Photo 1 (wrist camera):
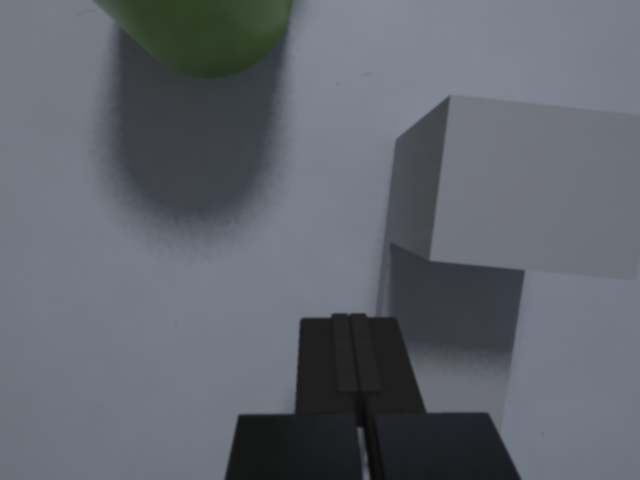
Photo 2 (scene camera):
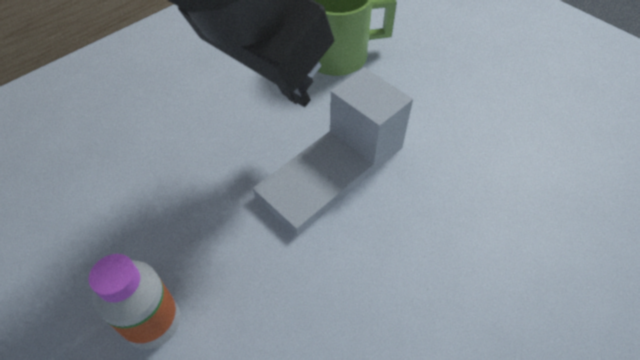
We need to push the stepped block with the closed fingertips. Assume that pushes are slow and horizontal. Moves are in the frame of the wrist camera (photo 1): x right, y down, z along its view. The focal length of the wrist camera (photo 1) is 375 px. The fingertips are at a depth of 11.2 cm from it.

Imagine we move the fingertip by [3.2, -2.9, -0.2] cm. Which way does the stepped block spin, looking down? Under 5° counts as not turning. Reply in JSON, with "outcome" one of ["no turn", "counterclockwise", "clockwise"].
{"outcome": "clockwise"}
